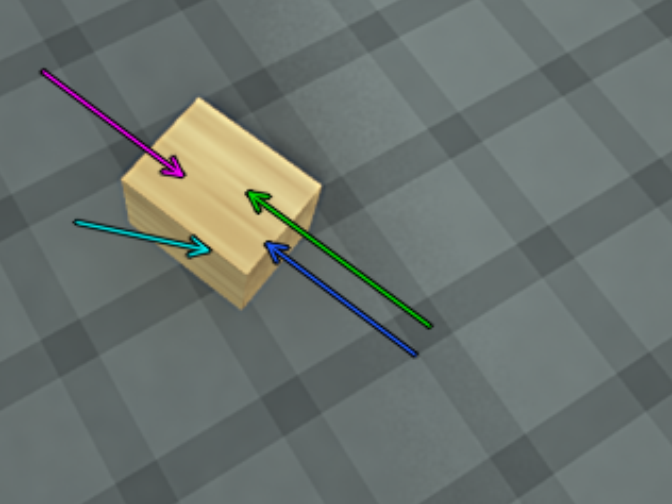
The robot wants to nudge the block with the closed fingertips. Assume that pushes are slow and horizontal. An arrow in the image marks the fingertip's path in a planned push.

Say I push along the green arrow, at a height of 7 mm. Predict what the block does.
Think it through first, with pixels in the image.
The push goes from (429, 325) to (249, 193).
In the image, it goes mostly left.
The center of mass is at (220, 205). Projected to the push's height, it's at (219, 213).
The push's line passes above the center of mass.
Pushing left, above the center of mass, turns it counterclockwise.
Answer: It slides, and turns counterclockwise by about 20° (seen from above).
